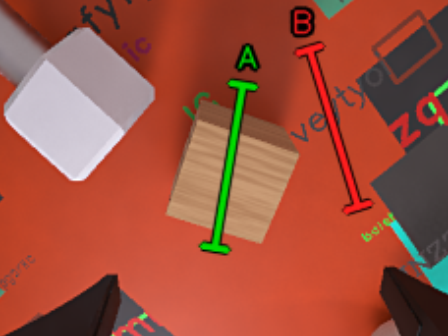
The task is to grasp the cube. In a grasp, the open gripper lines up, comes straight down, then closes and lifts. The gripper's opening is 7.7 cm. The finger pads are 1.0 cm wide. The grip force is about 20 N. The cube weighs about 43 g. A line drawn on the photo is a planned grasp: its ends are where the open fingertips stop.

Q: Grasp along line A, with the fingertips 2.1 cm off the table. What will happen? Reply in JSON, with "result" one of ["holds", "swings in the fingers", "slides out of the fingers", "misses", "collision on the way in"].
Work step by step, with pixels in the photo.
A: Open fingertips: (214, 247) and (243, 85)
Way in: clear.
The fingers overlap it by 2.0 cm from their tips.
Width at the pads: 4.3 cm
Once gripped, the pads press on it about 10° from head-on.
Weight: about 43 g
Center of mass: (229, 167), 0.1 cm horizontally from the middle of where it's gripped
The pads can hold that.
Answer: {"result": "holds"}
